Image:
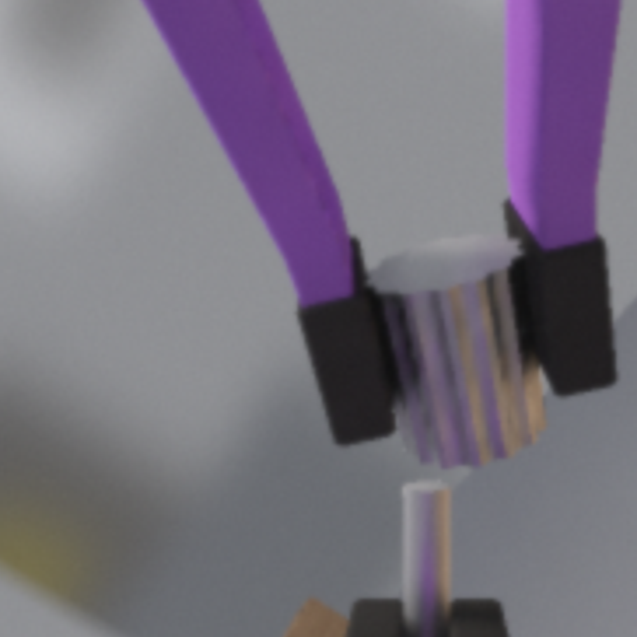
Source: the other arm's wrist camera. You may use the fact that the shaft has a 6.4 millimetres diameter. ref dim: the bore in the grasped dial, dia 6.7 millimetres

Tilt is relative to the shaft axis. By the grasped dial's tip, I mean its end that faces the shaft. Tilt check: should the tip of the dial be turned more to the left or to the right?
left
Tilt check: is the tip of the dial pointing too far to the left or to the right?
right
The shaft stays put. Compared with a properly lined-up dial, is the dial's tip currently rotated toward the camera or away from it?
The tip is rotated 19.0° away from the camera.
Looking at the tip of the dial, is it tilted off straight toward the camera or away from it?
Away
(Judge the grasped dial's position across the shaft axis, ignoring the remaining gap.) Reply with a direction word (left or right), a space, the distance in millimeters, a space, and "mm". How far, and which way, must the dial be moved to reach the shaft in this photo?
left 6 mm
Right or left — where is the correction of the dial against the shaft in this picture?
Left
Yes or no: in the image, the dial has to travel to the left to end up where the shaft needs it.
Yes
